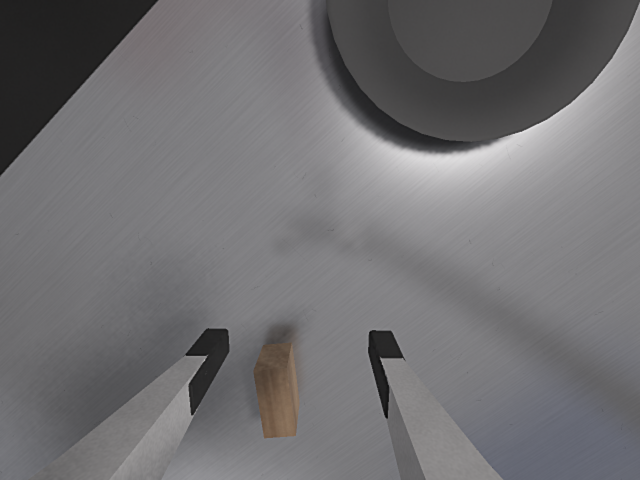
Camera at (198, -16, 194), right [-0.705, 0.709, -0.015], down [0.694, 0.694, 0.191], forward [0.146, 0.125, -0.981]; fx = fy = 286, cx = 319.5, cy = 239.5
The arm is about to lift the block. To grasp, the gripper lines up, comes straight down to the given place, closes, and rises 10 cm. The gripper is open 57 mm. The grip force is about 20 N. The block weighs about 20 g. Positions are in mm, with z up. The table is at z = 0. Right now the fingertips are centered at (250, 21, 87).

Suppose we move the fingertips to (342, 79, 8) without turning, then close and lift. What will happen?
It's held firmly, and lifts cleanly.
